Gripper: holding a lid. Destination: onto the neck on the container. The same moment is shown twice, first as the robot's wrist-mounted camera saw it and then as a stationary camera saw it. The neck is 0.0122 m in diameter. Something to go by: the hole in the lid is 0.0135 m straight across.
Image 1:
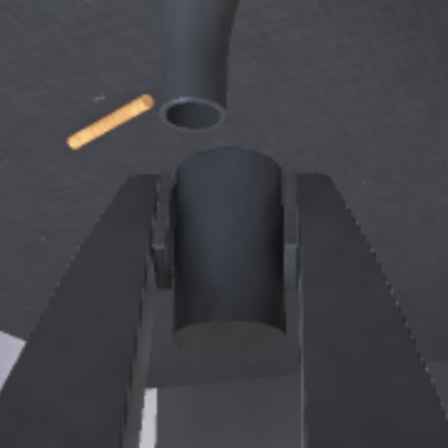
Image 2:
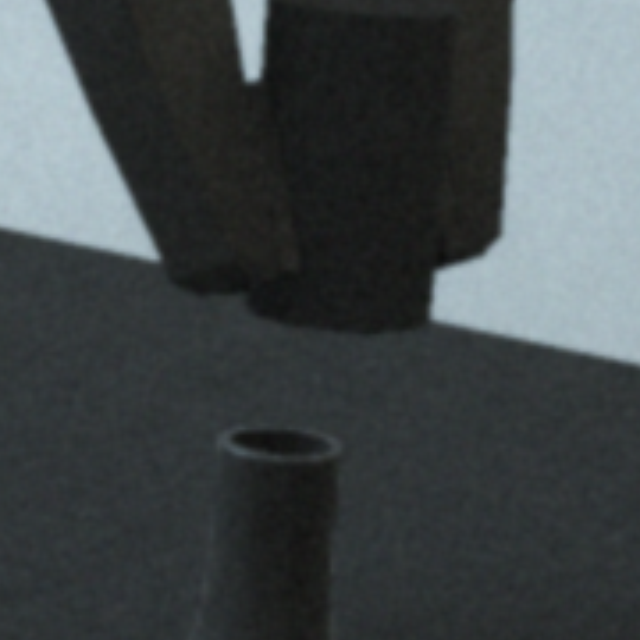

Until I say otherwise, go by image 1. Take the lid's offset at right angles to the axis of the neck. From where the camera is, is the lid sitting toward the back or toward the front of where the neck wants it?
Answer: front
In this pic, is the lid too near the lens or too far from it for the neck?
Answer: Too near
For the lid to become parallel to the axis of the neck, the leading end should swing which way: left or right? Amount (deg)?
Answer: 0°
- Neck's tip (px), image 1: [192, 116]
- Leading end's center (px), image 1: [229, 172]
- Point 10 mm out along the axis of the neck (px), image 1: [191, 166]
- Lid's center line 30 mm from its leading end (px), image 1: [229, 338]
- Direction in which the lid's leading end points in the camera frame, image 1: [-0.02, -0.91, 0.42]
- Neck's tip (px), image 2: [281, 442]
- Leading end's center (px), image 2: [337, 313]
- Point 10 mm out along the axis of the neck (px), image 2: [290, 341]
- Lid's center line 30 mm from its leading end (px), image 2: [362, 1]
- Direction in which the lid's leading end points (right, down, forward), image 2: [-0.09, 0.95, 0.31]
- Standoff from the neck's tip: 11.9 mm
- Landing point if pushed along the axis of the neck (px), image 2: [325, 431]
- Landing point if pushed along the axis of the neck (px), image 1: [230, 112]
